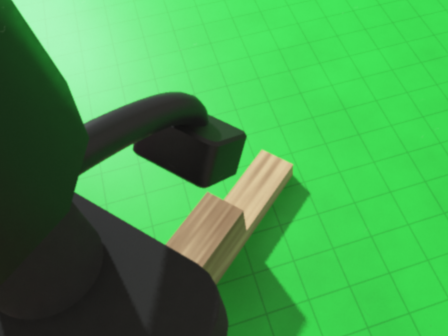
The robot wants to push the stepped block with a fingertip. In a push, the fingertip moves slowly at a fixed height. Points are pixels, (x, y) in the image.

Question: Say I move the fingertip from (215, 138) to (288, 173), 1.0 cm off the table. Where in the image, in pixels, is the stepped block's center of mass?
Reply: (221, 229)

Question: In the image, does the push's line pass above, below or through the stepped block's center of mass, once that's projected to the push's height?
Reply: Above it

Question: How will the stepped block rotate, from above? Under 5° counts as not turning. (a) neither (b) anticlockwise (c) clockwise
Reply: c
